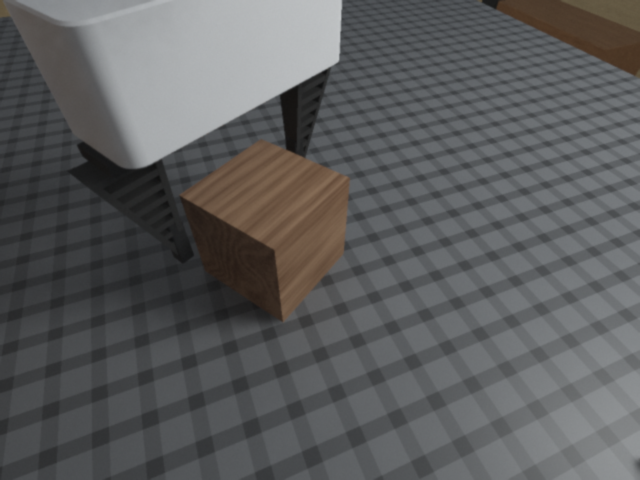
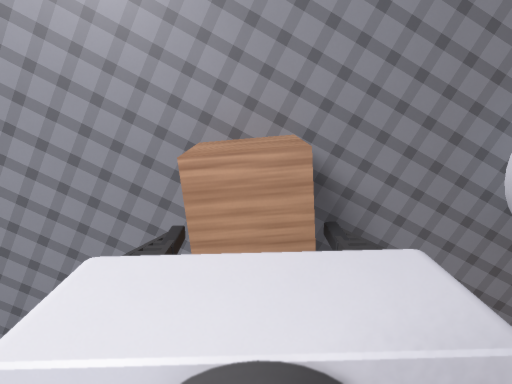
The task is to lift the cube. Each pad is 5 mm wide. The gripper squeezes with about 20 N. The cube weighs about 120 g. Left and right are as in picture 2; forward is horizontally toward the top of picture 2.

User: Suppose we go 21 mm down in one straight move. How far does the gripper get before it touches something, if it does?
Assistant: All the way
